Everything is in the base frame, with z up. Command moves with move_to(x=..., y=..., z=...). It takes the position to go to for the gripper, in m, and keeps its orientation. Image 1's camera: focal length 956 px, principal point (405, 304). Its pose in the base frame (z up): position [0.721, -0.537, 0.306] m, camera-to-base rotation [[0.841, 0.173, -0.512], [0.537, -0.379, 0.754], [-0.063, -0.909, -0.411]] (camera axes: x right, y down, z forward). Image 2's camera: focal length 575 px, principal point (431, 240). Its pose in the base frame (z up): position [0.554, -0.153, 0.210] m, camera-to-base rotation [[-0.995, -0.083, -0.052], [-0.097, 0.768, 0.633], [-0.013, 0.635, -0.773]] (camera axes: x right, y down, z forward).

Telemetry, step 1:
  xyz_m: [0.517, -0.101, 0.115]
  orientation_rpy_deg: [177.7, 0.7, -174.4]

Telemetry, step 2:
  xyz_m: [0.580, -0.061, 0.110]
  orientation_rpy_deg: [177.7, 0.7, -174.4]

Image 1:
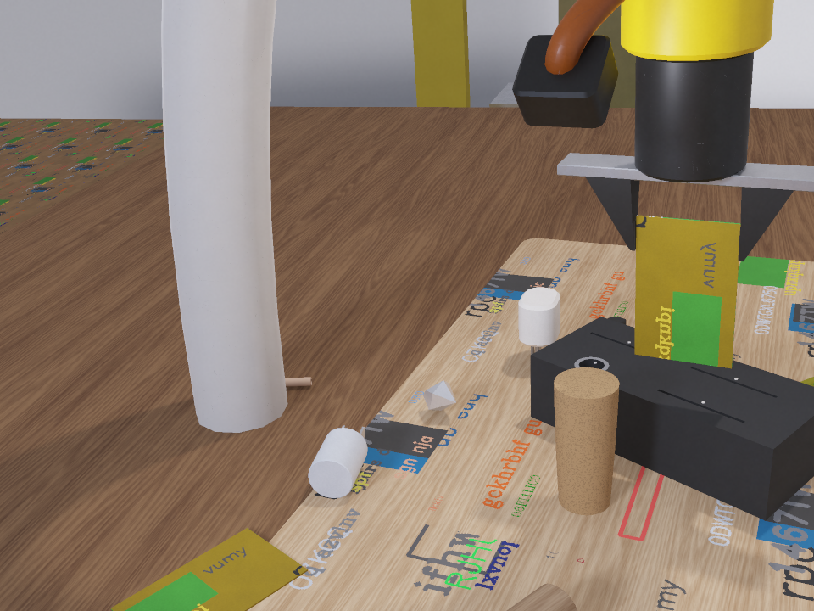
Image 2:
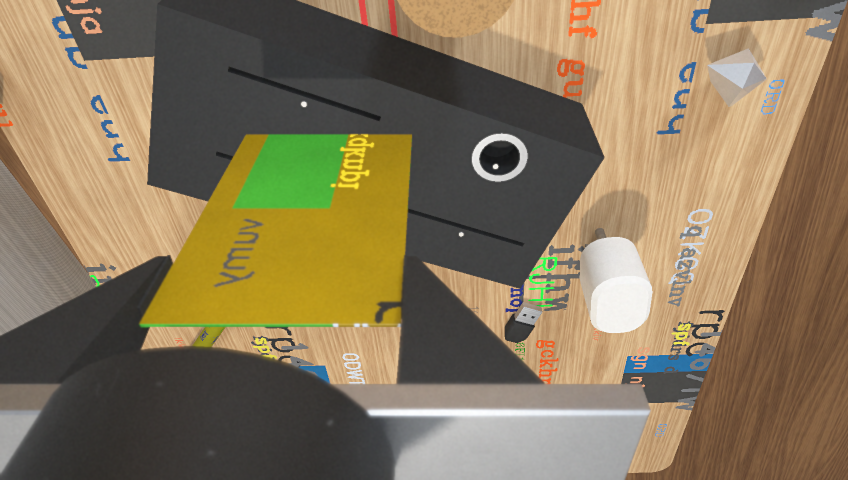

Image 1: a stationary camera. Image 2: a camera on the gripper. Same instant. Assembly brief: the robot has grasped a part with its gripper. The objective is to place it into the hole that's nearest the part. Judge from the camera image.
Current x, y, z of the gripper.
[0.580, -0.061, 0.110]
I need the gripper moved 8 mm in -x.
move_to(x=0.572, y=-0.061, z=0.110)
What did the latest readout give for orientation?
[177.7, 0.7, -174.4]
